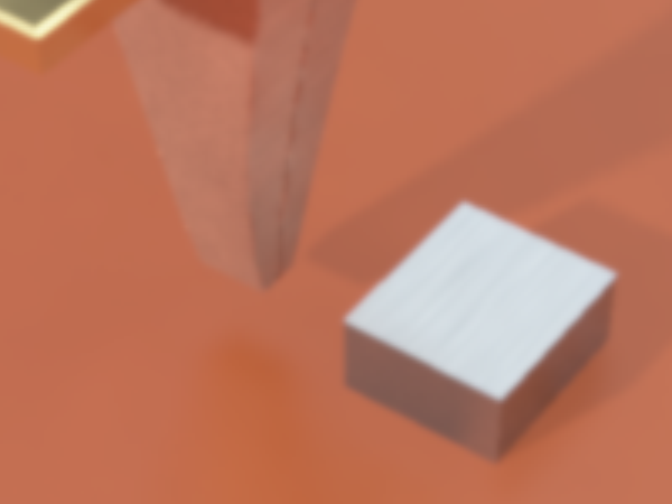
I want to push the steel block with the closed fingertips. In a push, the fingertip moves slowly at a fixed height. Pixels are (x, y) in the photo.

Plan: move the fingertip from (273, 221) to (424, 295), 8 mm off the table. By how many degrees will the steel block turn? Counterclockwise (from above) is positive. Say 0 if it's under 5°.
0

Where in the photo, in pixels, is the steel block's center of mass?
(479, 330)

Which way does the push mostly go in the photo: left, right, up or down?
right
